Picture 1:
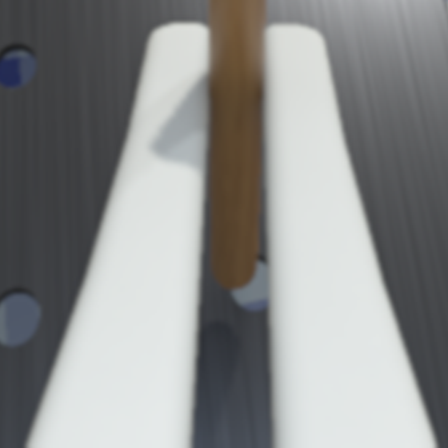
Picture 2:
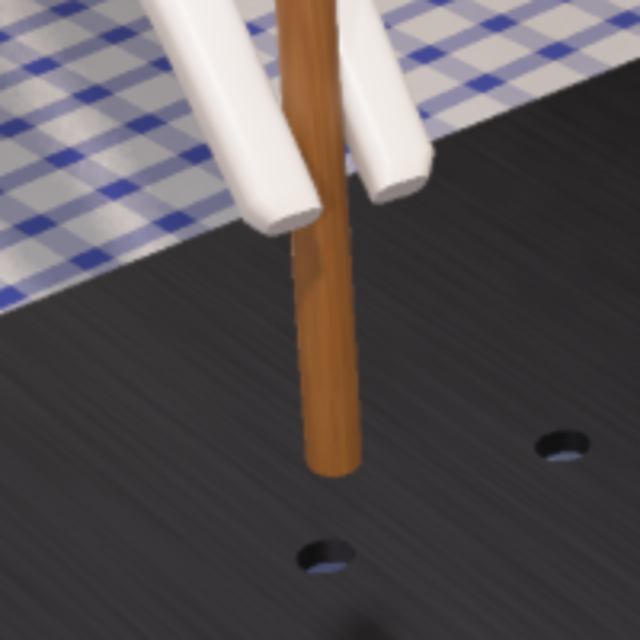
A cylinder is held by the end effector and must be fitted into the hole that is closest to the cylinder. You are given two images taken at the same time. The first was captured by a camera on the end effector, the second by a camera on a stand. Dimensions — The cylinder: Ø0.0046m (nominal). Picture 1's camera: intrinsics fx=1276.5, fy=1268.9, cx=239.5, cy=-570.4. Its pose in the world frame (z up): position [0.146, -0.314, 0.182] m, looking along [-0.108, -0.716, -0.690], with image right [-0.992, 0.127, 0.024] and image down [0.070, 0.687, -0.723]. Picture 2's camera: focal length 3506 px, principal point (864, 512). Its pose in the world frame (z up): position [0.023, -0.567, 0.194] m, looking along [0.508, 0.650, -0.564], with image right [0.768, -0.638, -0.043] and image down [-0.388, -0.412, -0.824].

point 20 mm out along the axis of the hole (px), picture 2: (293, 354)
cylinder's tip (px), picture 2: (334, 463)
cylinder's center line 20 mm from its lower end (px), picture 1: (235, 169)
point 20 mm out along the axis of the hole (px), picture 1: (260, 226)
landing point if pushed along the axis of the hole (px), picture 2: (347, 544)
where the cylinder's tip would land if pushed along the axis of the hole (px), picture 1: (232, 287)

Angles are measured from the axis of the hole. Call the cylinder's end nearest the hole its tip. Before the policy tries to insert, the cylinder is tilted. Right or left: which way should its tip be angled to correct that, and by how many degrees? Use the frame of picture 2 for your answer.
Right, 4 degrees

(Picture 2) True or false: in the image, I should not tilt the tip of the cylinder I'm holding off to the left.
True
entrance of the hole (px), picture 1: (254, 282)
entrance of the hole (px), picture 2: (325, 556)
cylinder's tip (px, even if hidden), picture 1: (234, 266)

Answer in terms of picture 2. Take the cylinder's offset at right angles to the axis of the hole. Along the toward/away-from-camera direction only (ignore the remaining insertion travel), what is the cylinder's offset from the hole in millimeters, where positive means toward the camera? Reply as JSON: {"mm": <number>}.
{"mm": -1.2}
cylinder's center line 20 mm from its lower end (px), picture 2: (322, 272)

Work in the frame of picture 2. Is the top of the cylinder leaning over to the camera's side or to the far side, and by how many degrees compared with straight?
To the camera's side, 8 degrees.
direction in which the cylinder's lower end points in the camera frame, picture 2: [-0.05, 0.75, 0.66]
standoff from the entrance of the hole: 0.0082 m
